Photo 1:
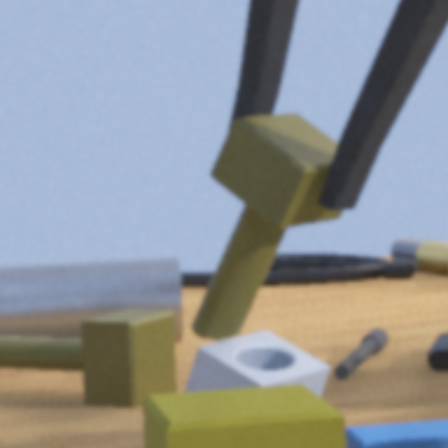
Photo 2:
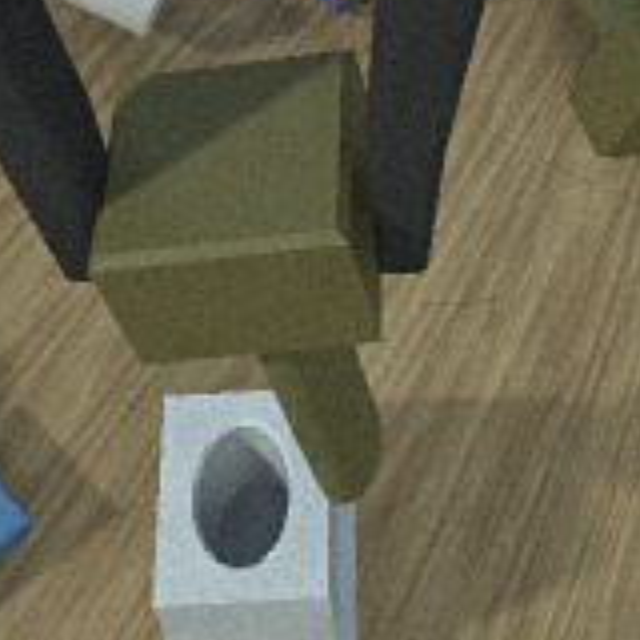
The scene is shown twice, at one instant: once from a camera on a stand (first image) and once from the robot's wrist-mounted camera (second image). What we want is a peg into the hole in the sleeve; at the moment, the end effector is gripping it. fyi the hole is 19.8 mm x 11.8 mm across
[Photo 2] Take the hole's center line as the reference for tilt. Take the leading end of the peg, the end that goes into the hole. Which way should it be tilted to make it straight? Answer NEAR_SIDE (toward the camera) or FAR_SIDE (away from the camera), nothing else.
FAR_SIDE
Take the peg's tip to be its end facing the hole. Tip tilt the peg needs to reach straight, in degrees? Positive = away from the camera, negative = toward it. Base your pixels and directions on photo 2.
+3°
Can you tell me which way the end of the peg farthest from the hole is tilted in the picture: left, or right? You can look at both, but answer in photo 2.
Left
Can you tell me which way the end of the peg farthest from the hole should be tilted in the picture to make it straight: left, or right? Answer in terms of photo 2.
Right
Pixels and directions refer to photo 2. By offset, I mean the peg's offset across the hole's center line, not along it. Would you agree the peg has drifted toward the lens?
No
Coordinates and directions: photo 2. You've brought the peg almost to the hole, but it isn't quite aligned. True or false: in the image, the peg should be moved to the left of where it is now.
True
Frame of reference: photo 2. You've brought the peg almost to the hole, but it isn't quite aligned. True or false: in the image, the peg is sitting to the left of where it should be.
False
